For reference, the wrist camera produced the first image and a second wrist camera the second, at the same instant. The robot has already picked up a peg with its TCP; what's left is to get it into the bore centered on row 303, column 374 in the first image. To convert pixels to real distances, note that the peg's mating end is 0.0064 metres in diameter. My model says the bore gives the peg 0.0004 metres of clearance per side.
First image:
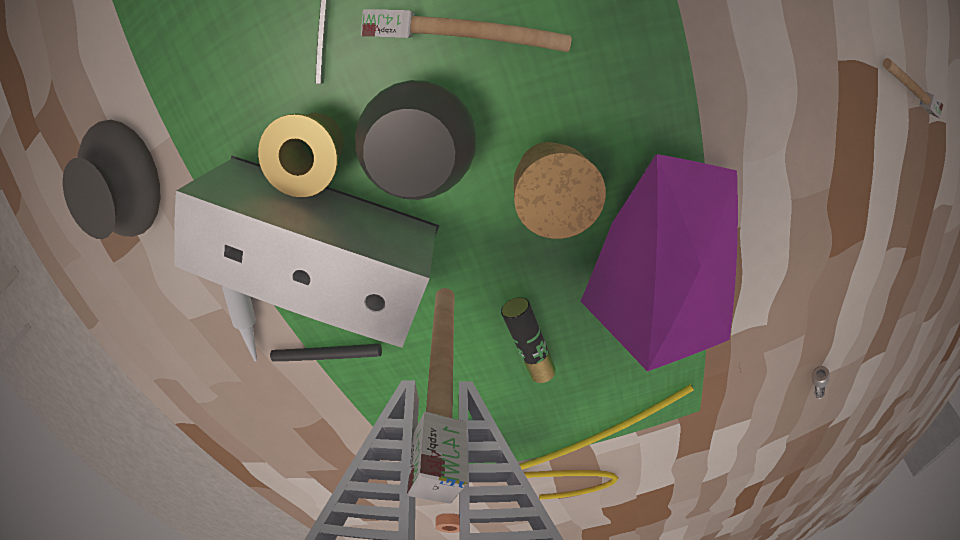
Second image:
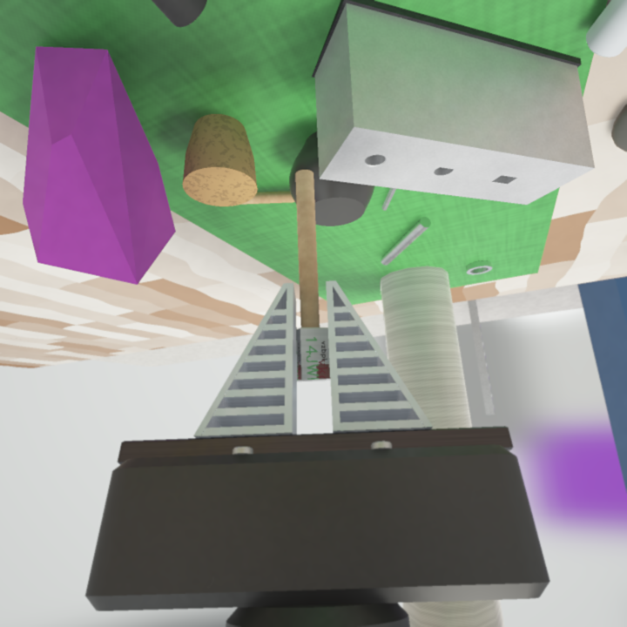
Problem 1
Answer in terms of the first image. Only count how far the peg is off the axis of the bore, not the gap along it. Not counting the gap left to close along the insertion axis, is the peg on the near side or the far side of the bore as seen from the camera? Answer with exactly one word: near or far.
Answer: near
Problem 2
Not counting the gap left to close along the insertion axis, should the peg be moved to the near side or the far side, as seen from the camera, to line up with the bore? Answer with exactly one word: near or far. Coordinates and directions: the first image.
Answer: far
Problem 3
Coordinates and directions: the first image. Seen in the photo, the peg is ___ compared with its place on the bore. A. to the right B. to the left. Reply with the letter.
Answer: A
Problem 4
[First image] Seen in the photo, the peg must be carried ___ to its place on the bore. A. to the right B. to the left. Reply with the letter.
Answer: B
